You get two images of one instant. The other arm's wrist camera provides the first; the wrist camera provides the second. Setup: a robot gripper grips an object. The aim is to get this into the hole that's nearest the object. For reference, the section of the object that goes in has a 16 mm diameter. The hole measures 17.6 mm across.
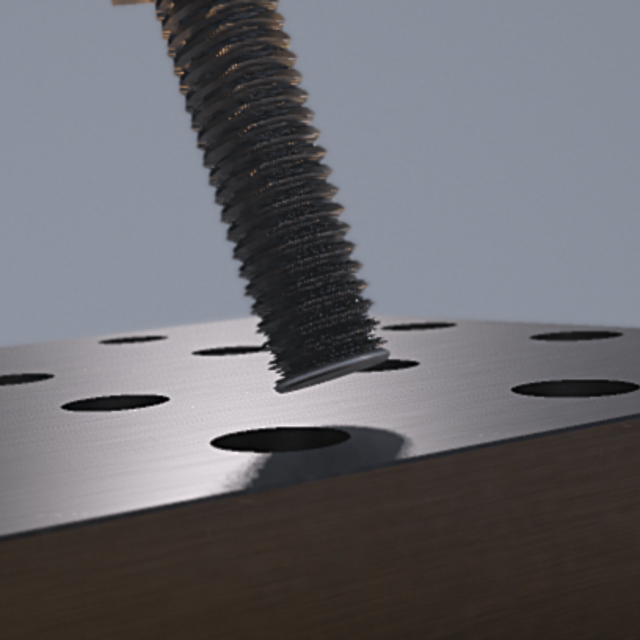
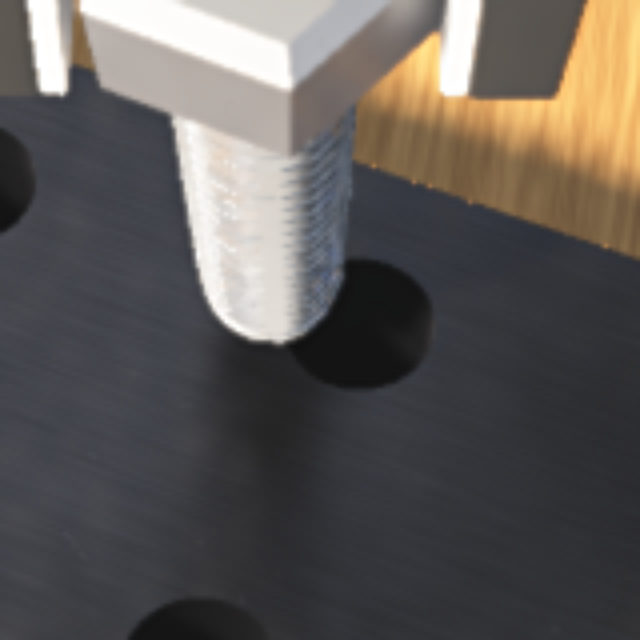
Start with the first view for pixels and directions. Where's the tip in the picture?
x=333, y=376
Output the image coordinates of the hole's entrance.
x=279, y=438
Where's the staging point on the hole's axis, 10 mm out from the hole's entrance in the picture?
x=275, y=359
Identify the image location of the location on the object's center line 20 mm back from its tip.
x=286, y=229
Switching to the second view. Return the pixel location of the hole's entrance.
x=359, y=323
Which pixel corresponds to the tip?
x=271, y=270
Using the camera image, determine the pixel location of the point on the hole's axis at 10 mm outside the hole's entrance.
x=365, y=261
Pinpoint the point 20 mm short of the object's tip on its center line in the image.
x=268, y=189
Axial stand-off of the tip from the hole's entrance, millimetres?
6 mm
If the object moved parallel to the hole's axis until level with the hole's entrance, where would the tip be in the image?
x=271, y=309
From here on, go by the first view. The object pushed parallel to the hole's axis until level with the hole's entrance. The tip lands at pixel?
x=335, y=425
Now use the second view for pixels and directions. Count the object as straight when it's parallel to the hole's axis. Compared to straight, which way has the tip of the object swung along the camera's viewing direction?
Away from the camera
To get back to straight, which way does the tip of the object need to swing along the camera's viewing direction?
Toward the camera
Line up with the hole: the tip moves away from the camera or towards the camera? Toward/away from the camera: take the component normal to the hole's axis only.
Towards
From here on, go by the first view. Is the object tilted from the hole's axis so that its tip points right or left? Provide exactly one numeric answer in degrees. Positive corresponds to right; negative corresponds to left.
15
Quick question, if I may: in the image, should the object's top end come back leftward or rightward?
It should come back 15° rightward.
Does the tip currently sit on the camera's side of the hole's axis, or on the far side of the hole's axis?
Far side
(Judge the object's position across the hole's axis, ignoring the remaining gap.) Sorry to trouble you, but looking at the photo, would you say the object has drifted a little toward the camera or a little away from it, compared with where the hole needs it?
away
